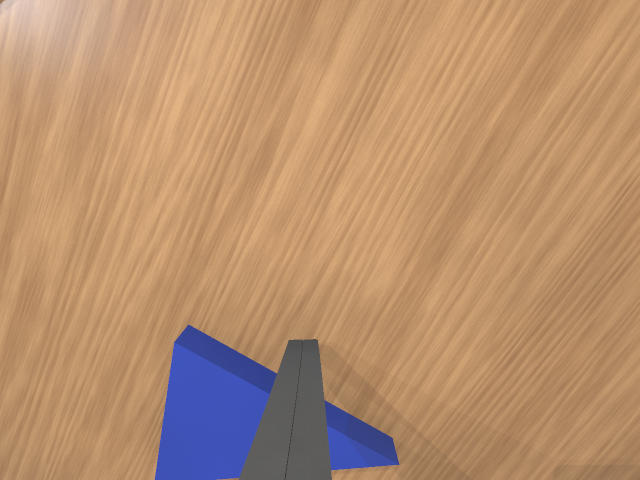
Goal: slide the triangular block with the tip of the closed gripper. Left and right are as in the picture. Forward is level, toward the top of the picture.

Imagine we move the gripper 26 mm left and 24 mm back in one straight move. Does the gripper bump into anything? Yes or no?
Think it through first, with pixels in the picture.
Path of the gripper's tip: (303, 343) to (248, 390)
Height above the table: 5 mm to 5 mm
After 18 mm, a finger hits the triangular block at (256, 388).
Answer: Yes
